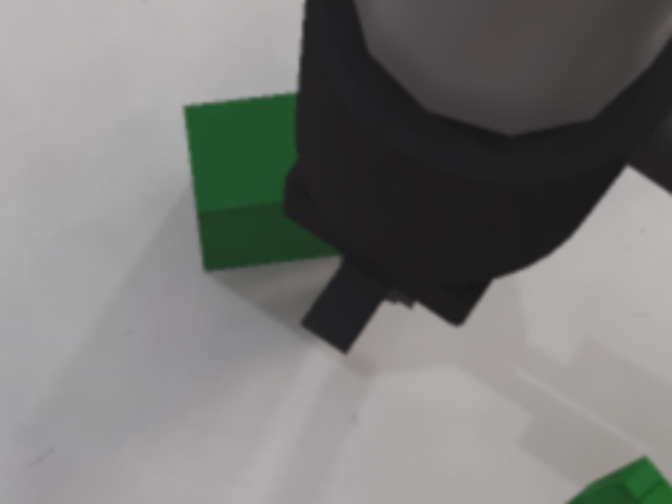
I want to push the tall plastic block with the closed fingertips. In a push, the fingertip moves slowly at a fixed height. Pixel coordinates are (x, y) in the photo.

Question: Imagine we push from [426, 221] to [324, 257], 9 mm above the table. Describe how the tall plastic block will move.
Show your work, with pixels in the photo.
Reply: In the photo, it goes mostly left.
The center of mass is at [277, 184]. Projected to the push's height, it's at [275, 206].
The push's line passes below the center of mass.
Pushing left, below the center of mass, turns it clockwise.
Answer: It slides, and turns clockwise by about 40° (seen from above).
